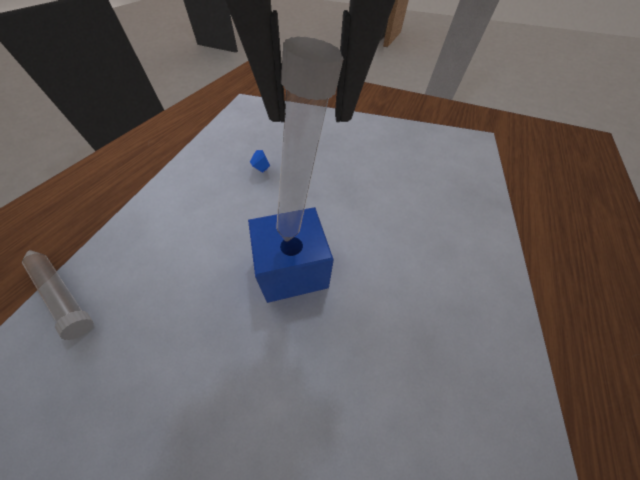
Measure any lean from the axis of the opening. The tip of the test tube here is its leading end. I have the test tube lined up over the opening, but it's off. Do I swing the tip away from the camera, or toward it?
Toward the camera.
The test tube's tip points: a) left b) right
a
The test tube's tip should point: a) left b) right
b
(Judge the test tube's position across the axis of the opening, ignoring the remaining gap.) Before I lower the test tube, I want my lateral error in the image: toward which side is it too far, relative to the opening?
The left.
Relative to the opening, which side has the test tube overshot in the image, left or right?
Left
